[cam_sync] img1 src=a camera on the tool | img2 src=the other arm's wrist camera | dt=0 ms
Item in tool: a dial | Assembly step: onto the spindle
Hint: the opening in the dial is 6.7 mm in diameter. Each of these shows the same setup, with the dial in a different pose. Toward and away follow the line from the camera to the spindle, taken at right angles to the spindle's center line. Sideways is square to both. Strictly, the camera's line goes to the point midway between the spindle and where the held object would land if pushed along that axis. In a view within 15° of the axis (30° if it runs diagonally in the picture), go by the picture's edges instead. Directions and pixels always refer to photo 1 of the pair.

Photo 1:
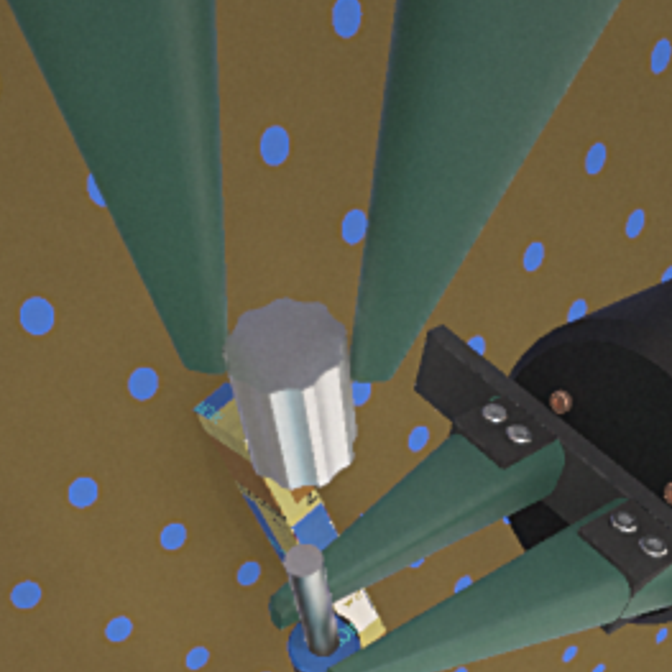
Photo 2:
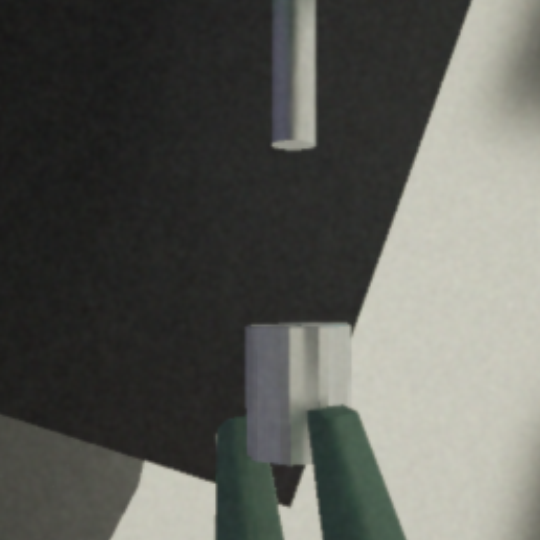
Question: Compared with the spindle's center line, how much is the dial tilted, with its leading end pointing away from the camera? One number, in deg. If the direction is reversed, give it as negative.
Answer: 0

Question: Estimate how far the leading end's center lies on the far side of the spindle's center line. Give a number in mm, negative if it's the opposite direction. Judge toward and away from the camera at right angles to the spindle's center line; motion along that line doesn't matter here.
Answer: +0.9

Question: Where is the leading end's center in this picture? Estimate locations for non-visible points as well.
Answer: [302, 445]

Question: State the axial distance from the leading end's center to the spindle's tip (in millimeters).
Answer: 26.5 mm

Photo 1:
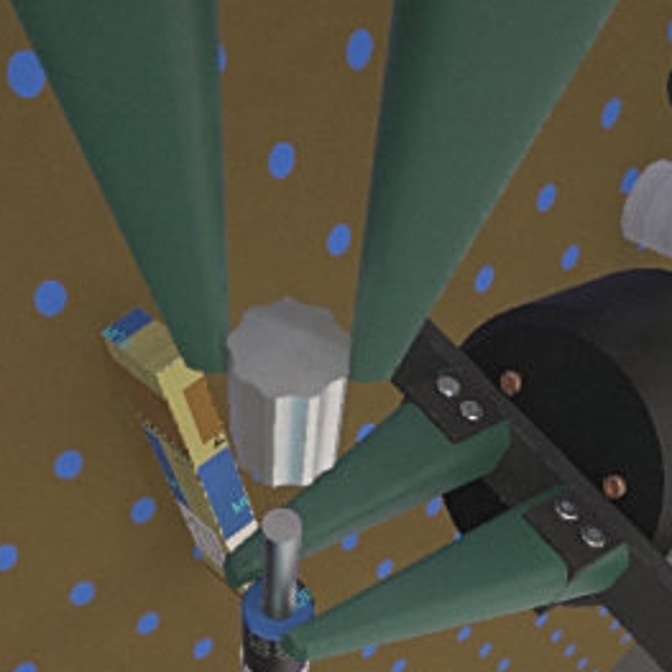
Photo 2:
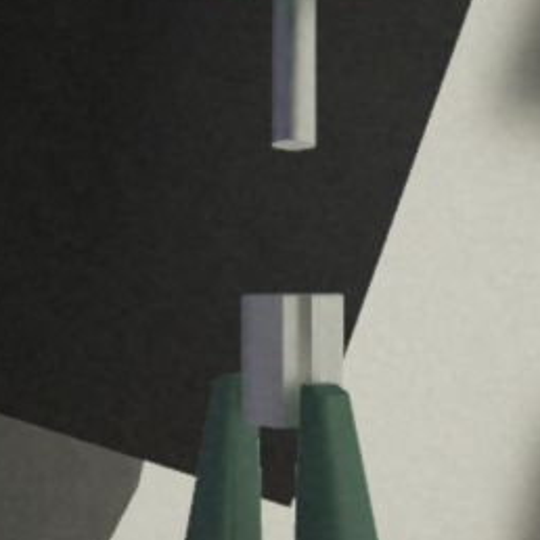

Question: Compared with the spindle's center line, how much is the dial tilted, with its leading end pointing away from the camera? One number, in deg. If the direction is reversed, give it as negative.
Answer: 0

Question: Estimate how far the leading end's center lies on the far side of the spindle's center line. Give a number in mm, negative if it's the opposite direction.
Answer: 0.0

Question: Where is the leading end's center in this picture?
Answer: [285, 442]

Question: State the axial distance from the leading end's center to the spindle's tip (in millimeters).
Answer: 22.1 mm

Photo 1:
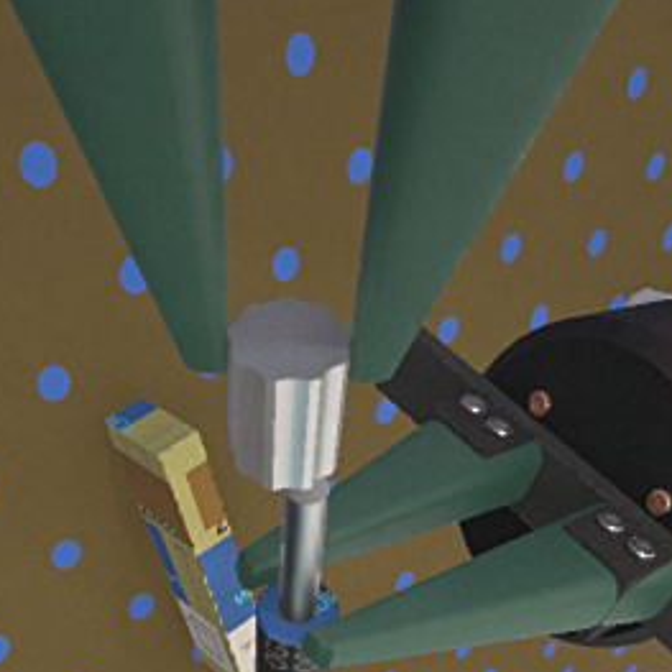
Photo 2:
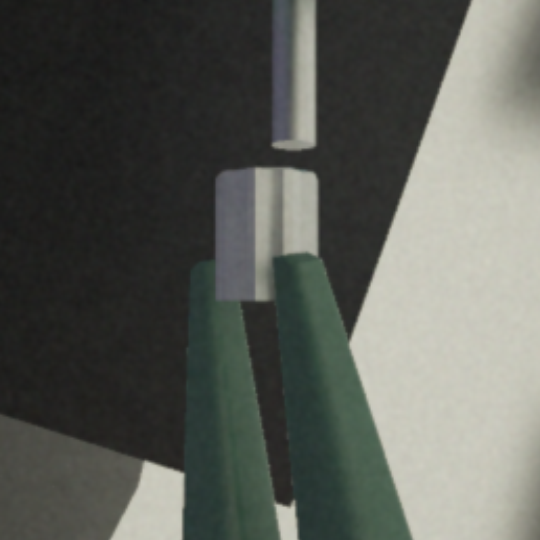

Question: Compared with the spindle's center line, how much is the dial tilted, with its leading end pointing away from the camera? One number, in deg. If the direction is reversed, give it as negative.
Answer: 0

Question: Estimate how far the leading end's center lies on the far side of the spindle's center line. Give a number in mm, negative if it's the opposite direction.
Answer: +2.2

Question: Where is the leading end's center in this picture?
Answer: [285, 451]

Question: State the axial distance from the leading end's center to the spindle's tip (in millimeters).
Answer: 4.4 mm

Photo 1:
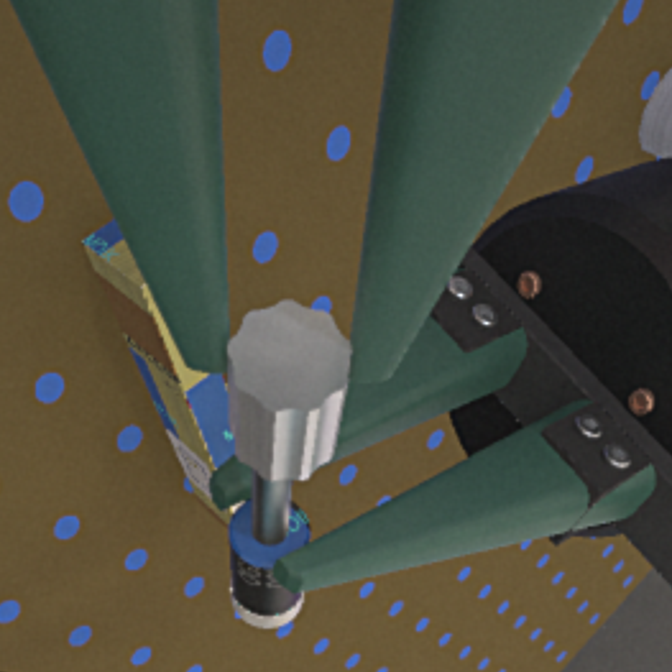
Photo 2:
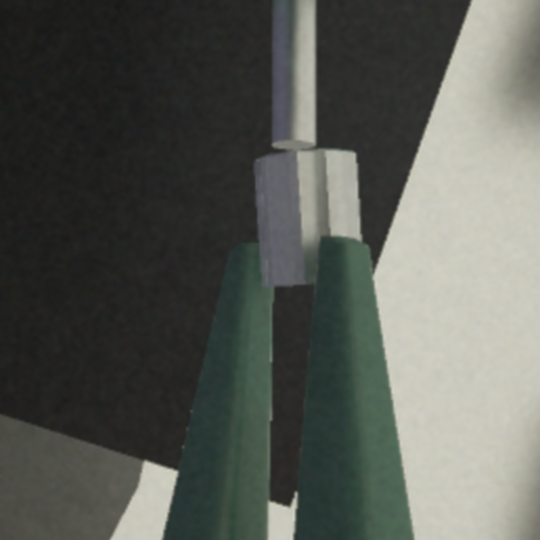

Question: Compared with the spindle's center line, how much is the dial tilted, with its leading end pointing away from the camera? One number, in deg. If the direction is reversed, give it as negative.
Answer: +4

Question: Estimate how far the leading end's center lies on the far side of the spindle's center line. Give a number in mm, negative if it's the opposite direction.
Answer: -1.1

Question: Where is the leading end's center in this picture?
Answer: [283, 433]

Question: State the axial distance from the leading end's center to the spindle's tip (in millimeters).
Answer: 1.9 mm

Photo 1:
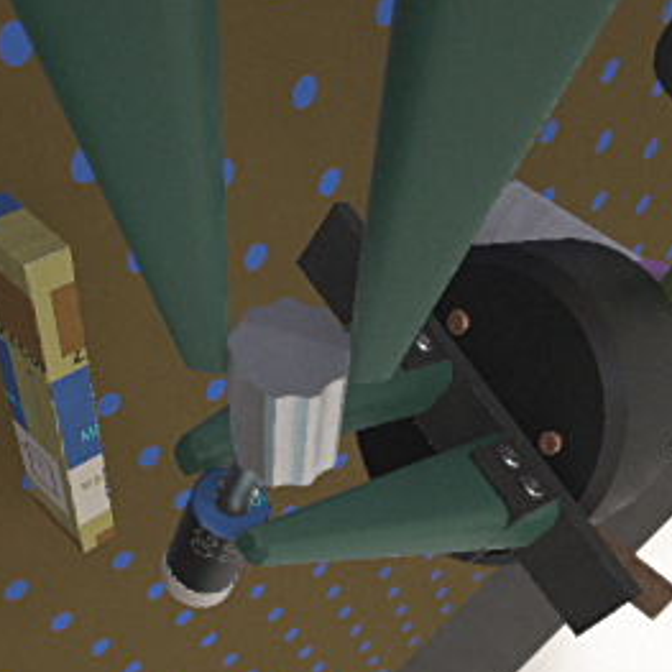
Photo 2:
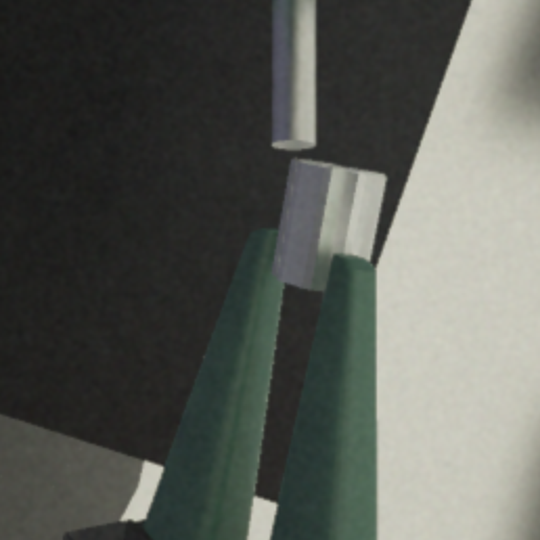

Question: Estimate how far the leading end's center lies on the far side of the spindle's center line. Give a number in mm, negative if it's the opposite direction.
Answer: -8.6

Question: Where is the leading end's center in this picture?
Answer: [285, 442]

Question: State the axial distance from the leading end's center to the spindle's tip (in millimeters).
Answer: 2.1 mm
